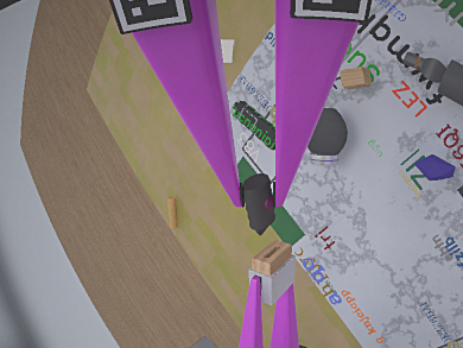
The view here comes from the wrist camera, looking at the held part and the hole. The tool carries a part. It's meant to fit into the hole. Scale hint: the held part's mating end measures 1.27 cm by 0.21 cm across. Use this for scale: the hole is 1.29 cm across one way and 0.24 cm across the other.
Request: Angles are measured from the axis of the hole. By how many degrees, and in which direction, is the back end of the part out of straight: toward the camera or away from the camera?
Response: 10°, toward the camera
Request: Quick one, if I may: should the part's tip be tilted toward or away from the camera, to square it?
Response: Toward
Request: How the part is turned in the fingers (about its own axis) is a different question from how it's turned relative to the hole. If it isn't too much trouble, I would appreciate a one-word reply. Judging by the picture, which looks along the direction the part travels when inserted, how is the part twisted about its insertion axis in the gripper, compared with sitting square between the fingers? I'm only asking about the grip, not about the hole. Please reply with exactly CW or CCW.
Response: CW
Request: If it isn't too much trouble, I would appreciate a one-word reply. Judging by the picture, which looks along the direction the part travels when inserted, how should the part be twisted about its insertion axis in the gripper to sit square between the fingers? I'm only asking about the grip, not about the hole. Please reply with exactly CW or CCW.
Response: CCW
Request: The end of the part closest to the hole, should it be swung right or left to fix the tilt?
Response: It should be swung left.
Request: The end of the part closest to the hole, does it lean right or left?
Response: It leans right.
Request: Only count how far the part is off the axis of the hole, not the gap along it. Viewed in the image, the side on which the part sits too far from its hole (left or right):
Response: Left
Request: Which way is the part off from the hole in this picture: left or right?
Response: left
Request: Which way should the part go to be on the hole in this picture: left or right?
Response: right
